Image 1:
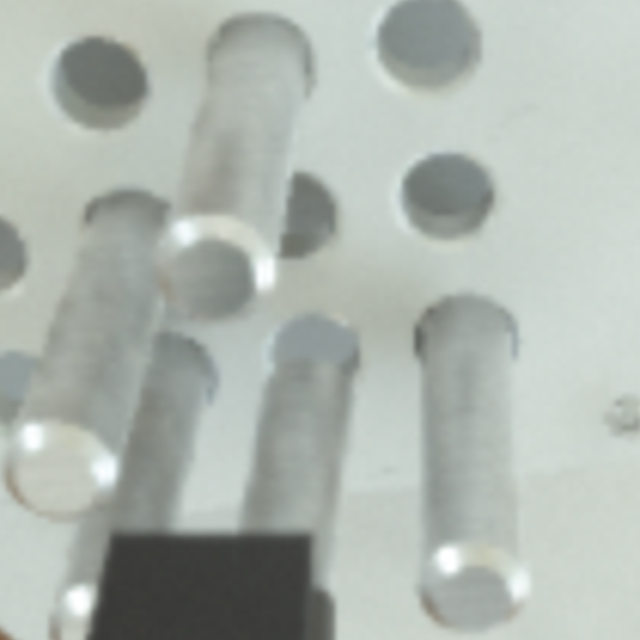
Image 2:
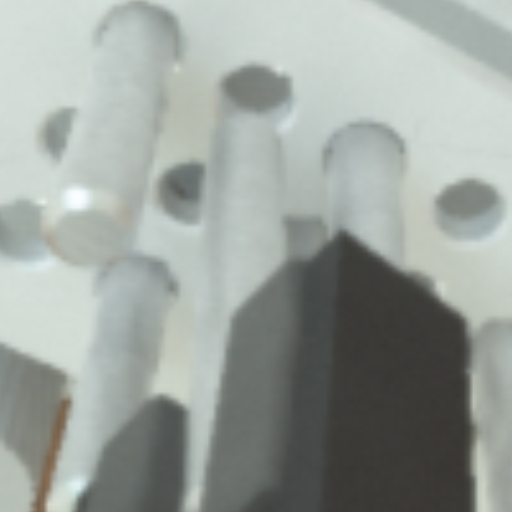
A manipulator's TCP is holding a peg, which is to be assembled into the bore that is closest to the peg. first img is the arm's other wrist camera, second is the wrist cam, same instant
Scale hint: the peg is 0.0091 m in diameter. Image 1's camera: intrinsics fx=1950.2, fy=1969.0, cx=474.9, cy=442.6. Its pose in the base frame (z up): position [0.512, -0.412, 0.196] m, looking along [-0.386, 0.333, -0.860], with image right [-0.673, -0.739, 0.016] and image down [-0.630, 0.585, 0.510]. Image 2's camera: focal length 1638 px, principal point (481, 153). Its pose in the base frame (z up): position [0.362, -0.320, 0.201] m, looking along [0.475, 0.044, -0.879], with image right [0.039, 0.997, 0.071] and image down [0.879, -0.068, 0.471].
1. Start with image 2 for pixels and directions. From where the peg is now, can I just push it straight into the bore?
Not yet. Swing the peg's rear end 3° left, pivoting on its leading end. Move the peg 0.7 mm right and 1.2 mm towards the camera. Then slide it straight in.
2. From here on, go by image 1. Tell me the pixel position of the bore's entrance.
(315, 359)
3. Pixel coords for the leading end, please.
(310, 391)
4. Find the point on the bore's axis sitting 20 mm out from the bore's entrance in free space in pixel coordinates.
(304, 460)
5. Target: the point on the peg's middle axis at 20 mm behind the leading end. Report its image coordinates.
(292, 509)
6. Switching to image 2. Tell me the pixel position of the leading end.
(244, 144)
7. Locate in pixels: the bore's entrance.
(255, 102)
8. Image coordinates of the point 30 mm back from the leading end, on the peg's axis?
(242, 276)
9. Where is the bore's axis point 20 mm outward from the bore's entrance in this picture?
(246, 181)
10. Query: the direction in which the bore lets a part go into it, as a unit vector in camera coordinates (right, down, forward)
[-0.07, -0.47, 0.88]
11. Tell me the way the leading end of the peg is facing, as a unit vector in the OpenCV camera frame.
[-0.12, -0.46, 0.88]
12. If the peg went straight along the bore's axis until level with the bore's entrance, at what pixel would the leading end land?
(248, 109)
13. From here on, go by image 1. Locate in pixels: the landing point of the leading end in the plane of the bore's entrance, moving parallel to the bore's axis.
(315, 347)
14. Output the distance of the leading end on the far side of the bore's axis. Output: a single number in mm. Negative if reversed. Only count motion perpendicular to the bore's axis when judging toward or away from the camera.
-1.4
